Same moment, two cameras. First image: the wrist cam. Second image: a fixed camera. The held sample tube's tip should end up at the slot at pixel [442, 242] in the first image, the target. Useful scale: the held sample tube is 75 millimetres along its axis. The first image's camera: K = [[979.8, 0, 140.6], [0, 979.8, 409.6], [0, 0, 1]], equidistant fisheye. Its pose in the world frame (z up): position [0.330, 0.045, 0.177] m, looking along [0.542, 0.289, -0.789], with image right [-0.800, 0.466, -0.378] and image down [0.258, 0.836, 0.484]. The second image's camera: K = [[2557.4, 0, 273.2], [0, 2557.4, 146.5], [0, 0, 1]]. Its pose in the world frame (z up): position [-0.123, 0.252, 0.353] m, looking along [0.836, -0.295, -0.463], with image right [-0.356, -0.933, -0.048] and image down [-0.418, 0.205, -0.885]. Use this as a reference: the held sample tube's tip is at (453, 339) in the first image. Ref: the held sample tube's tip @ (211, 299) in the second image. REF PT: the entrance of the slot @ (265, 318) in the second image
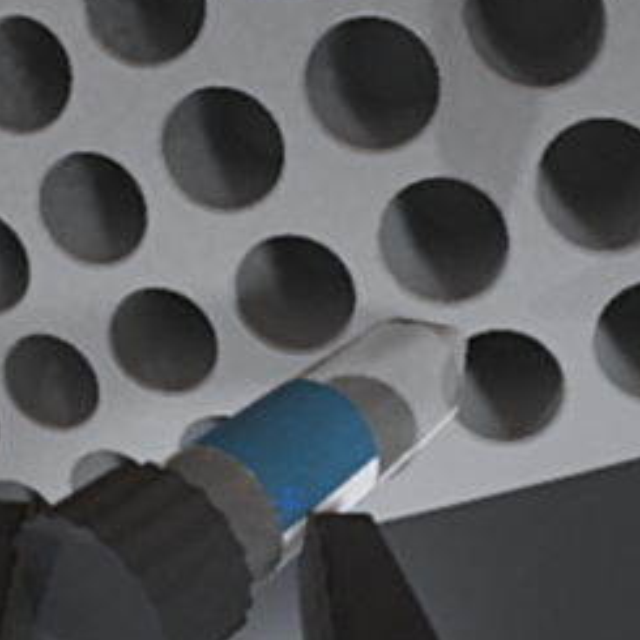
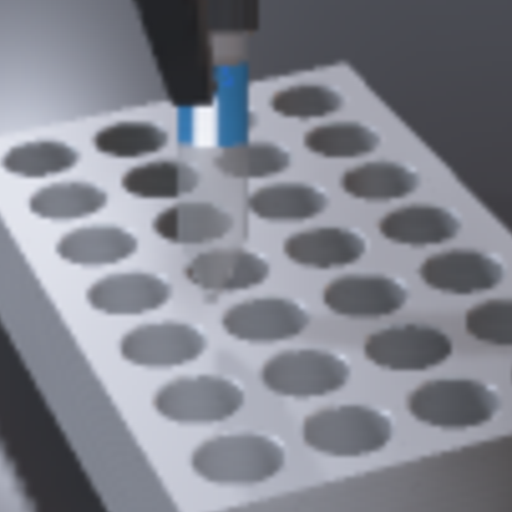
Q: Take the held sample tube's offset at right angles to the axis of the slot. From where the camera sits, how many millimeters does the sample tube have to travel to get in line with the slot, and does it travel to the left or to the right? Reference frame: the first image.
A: 5.4 mm, to the left

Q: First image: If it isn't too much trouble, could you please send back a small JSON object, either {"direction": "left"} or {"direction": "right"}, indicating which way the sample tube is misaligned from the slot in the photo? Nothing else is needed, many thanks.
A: {"direction": "right"}

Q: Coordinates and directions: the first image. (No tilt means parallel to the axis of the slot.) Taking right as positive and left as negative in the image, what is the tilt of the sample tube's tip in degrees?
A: 20°

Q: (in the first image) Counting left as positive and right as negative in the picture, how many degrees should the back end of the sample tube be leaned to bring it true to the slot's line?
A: -20°

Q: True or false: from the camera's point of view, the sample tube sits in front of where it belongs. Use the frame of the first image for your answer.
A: False

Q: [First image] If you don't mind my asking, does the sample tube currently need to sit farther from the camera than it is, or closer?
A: closer

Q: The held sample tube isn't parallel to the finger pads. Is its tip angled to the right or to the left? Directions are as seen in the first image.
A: Right
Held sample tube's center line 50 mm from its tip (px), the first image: (251, 493)
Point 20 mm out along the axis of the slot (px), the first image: (425, 294)
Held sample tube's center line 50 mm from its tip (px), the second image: (213, 86)
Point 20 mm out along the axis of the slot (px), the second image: (261, 244)
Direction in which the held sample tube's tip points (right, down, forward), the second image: [-0.01, 0.99, 0.14]
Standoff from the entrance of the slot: 7.1 mm
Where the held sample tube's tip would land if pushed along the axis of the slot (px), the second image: (213, 325)
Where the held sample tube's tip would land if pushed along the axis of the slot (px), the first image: (458, 319)

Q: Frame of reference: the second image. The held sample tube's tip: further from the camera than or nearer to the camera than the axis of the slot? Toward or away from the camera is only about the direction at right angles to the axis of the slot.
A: Nearer

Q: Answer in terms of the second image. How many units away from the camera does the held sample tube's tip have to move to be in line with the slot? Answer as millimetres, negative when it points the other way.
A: 1.6
